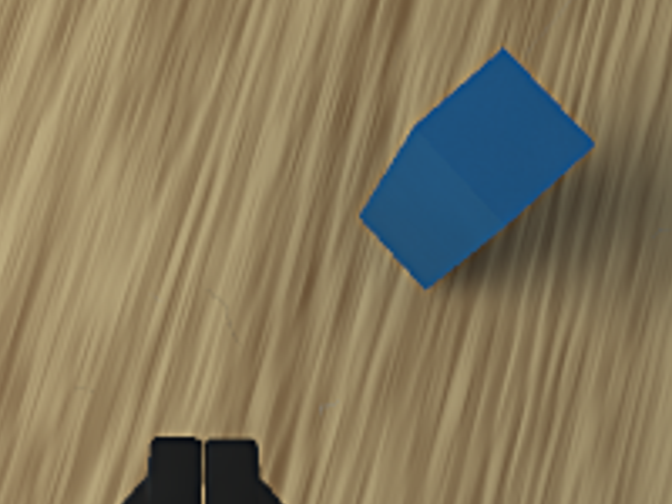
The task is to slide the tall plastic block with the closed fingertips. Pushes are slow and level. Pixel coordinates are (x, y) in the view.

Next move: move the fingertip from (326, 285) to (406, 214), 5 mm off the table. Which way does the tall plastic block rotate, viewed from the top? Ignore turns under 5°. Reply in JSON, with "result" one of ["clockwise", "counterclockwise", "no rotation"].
{"result": "clockwise"}
